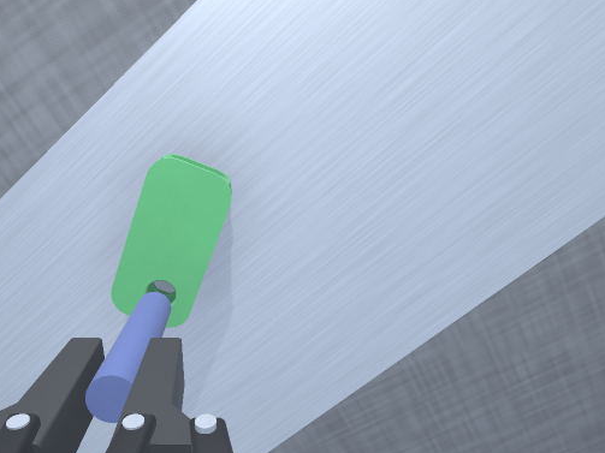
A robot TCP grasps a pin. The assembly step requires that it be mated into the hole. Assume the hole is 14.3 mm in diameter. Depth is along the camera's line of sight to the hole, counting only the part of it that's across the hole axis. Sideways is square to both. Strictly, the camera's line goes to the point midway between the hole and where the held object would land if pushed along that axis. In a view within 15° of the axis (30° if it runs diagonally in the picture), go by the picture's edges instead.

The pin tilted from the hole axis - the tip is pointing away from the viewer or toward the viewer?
away
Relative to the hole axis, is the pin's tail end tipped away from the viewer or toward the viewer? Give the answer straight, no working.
toward
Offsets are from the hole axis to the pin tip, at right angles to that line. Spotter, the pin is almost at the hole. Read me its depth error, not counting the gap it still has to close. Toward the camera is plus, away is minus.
+7.6 mm
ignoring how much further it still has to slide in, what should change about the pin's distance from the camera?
make it farther
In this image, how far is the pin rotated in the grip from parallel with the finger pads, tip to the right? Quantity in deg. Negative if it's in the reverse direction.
-3
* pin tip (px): (154, 307)
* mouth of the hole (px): (160, 295)
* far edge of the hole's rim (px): (155, 307)
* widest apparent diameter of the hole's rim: 30 px
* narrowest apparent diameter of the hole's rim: 27 px
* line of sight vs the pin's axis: 20°
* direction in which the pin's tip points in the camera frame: [-0.04, -0.28, 0.96]
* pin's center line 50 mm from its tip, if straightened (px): (127, 367)
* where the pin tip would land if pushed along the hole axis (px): (166, 281)
